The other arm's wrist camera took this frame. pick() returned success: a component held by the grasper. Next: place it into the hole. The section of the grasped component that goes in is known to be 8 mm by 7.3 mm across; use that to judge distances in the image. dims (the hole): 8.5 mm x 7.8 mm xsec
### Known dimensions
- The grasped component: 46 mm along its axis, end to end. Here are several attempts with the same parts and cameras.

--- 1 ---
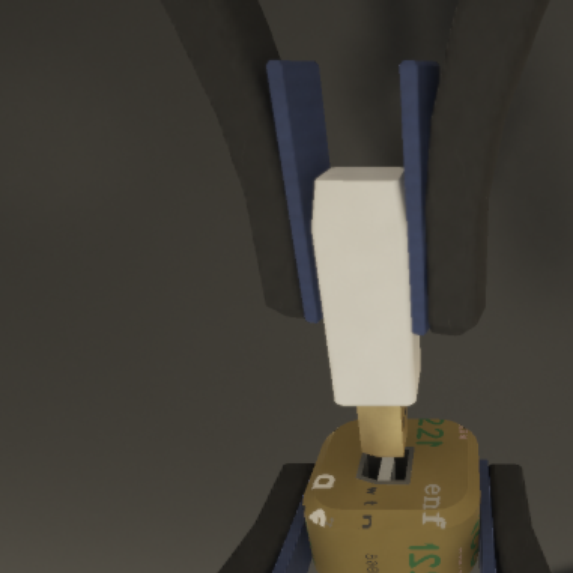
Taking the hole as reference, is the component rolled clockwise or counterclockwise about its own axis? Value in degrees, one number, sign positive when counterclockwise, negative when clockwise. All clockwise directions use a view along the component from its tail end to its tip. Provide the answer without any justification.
0
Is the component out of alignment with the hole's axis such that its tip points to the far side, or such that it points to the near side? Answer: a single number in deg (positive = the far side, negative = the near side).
0
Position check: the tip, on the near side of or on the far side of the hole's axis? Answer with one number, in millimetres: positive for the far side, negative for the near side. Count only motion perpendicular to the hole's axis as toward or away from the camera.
0
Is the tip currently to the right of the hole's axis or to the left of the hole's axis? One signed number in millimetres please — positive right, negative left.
0
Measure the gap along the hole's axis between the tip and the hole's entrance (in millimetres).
5

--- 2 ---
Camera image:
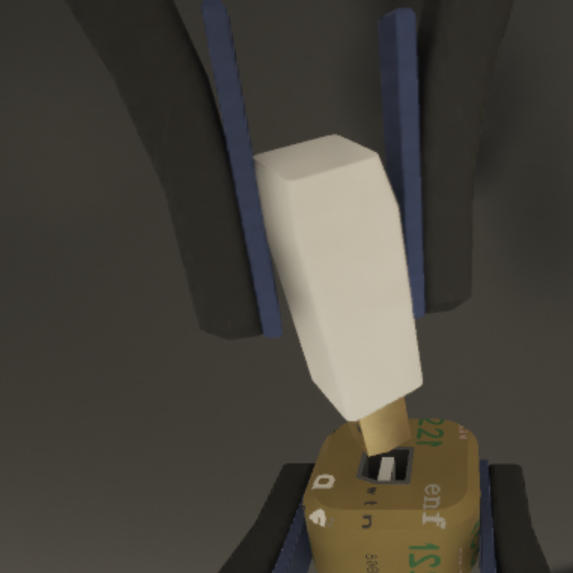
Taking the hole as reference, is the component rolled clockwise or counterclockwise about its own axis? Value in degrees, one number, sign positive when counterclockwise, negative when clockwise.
37
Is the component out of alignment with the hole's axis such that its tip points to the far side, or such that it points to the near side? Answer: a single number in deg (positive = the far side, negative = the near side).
10
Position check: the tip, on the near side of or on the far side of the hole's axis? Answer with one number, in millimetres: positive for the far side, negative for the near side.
-4
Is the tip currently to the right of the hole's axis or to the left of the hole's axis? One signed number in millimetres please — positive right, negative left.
-1
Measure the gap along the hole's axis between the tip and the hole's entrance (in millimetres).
10

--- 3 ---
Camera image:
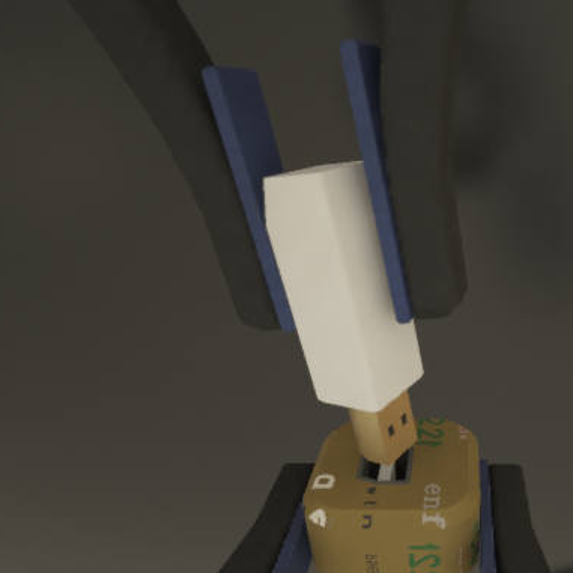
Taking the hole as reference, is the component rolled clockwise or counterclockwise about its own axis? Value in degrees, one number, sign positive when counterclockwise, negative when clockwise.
-30
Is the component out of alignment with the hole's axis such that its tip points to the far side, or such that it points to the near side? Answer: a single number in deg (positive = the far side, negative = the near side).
-5
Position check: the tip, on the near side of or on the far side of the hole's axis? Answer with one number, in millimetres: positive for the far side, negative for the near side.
-3
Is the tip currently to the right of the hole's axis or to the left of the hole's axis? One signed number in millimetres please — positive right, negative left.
0
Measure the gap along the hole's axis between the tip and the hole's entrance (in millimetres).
6
